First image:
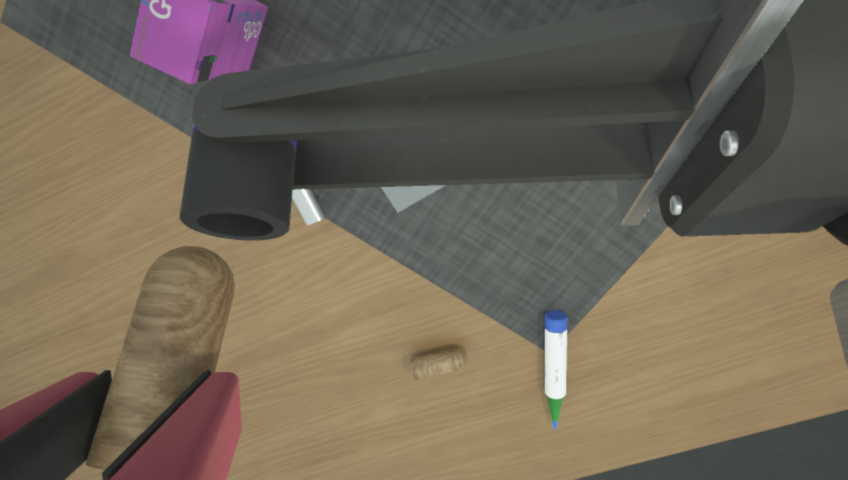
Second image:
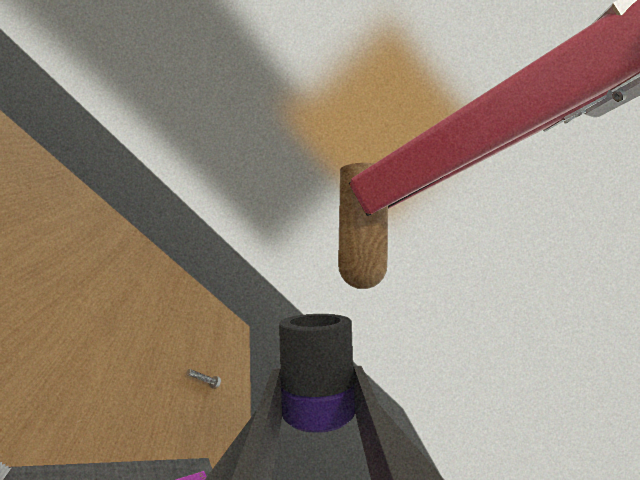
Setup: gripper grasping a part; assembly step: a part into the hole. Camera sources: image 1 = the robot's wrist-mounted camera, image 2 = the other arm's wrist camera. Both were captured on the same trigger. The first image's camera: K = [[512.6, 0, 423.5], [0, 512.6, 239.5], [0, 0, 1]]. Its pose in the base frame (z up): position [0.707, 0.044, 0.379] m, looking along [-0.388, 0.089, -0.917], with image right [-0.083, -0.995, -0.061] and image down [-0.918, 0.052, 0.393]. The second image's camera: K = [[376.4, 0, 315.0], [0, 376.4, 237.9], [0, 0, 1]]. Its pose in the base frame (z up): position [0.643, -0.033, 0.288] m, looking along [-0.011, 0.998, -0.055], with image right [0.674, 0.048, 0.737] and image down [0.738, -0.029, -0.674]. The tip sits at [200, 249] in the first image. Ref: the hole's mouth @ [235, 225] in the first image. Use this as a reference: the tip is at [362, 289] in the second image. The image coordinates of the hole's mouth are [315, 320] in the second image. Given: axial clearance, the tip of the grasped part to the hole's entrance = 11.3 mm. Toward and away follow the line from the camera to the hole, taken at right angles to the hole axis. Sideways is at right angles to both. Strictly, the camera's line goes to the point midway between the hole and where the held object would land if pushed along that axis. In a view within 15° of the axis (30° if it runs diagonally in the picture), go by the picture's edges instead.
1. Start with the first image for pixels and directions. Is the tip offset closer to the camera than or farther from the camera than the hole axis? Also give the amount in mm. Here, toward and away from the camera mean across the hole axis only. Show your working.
The first image: tip at [200, 249], hole at [235, 225]
The second image: tip at [362, 289], hole at [315, 320]
Let g be the gap along the axis, d the offset away from the first image's camera, and s the offset to the right in the first image
s ≈ -7.0 mm
In the first image it looks 5.9 mm out along the axis: 0.95 g + 0.3 d + 0.01 s = 5.9
In the second image it looks 17.3 mm across the axis (right is positive): -0.85 d - 0.53 s = 17.3
Solving: g = 11.3 mm, d = -16.0 mm
=> 16.0 mm closer
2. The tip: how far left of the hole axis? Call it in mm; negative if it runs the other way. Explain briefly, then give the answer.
Tip at [200, 249], hole at [235, 225]
Gap along the axis ≈ 11.3 mm
Pushed straight in, it lands at [207, 200]
Its miss has a component of 31.2 px left
Scale that way ≈ 4.47 px/mm
Offset = 31.2 / 4.47 = 7.0 mm
=> 7.0
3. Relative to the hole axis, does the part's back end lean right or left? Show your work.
Tip at [200, 249]
30 mm back along its center line: [161, 391]
If it were straight, that would be at [181, 392]
The difference has a component of 20.3 px left
At about 5.54 px/mm, that's 20.3 / 5.54 = 3.7 mm
Its back end leans asin(3.7 / 30) = 7° that way, so its tip points right
=> Left
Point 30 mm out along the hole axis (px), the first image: [222, 344]
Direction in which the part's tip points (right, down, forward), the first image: [0.11, -0.93, 0.34]
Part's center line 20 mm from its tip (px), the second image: [363, 233]
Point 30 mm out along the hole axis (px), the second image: [312, 238]
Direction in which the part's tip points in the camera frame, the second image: [-0.03, 0.99, -0.10]
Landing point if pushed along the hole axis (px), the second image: [363, 320]
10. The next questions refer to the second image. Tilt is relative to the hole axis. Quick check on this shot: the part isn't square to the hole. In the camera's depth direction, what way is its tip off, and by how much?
Toward the camera, 6°
